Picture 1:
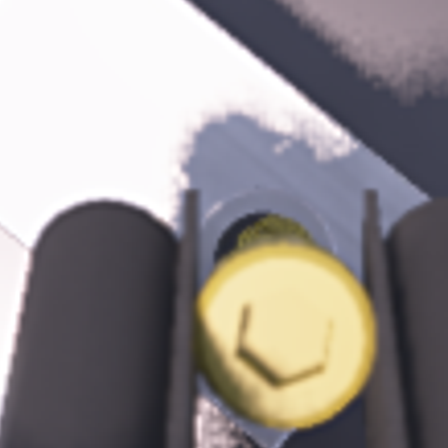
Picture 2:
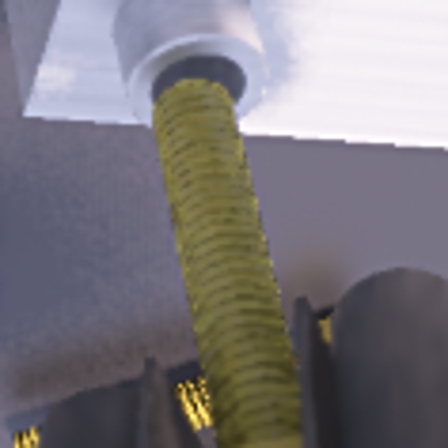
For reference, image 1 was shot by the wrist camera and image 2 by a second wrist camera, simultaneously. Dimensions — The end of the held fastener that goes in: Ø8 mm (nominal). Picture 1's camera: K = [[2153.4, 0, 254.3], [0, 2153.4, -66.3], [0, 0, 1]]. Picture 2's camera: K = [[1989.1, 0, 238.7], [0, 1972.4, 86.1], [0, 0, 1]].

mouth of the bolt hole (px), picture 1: (263, 262)
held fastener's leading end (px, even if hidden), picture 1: (276, 258)
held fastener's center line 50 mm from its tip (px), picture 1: (283, 333)
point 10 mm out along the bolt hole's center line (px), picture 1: (263, 265)
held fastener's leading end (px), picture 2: (191, 107)
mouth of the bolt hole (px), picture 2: (198, 88)
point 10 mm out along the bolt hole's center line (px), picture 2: (218, 165)
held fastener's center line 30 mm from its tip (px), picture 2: (243, 345)
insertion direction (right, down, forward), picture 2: [-0.19, -0.70, 0.69]
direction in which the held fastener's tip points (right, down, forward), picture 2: [-0.16, -0.66, 0.74]
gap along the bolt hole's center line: 1.6 mm
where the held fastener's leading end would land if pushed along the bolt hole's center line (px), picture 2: (188, 96)
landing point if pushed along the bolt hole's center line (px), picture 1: (276, 258)

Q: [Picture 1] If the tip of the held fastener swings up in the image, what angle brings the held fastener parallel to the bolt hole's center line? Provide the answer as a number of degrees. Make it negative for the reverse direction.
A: -4

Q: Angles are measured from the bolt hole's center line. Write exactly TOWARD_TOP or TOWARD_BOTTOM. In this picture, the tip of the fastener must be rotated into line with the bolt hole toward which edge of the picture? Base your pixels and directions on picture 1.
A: TOWARD_BOTTOM

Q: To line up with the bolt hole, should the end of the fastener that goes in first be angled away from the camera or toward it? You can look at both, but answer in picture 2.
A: toward
